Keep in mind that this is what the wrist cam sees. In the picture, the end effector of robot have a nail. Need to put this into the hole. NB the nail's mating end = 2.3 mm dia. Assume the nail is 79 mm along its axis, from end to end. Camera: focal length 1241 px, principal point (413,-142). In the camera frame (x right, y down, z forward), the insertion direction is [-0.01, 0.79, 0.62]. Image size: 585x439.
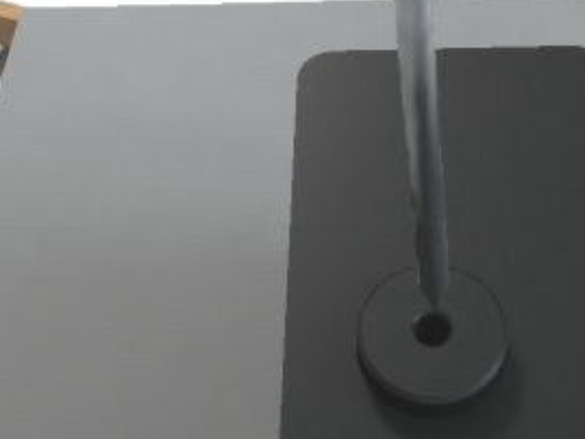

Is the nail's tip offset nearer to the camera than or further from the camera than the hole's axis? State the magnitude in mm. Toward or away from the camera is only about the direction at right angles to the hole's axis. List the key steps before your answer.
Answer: Tip at (435,308), hole at (432,328)
Gap along the axis ≈ 5.9 mm
Pushed straight in, it lands at (434,350)
Its miss has a component of 22.2 px nearer to the camera
Scale that way ≈ 11.69 px/mm
Offset = 22.2 / 11.69 = 1.9 mm
Answer: 1.9 mm nearer
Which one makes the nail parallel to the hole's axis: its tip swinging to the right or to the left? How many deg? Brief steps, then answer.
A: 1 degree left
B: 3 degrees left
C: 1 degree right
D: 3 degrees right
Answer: Tip at (435,308)
20 mm back along its center line: (422,136)
If it were straight, that would be at (440,135)
The difference has a component of 18.0 px to the left
At about 15.33 px/mm, that's 18.0 / 15.33 = 1.2 mm
Its top leans asin(1.2 / 20) = 3° that way, so its tip points to the right
Answer: B
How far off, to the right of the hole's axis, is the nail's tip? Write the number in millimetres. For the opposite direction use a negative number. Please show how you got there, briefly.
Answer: Tip at (435,308), hole at (432,328)
Gap along the axis ≈ 5.9 mm
Pushed straight in, it lands at (434,350)
Its miss has a component of 2.4 px to the right
Scale that way ≈ 12.71 px/mm
Offset = 2.4 / 12.71 = 0.2 mm
Answer: 0.2
